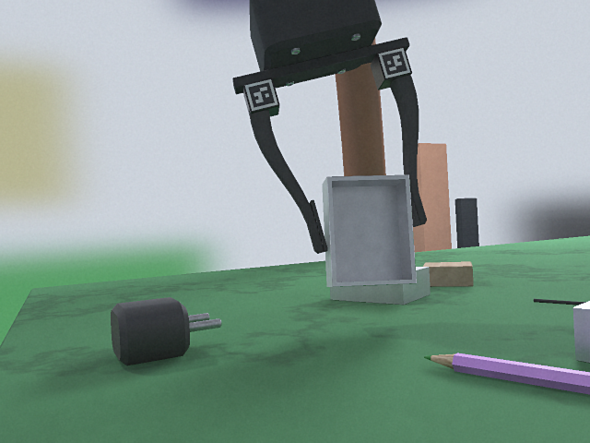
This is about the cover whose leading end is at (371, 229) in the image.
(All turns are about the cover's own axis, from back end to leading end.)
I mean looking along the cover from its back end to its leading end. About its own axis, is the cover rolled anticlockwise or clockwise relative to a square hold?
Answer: anticlockwise
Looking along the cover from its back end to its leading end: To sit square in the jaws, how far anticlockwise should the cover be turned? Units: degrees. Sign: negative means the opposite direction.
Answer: -13
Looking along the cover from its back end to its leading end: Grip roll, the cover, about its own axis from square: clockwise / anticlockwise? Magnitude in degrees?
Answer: anticlockwise, 13 degrees
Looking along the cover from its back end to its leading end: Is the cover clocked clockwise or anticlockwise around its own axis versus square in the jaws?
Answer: anticlockwise
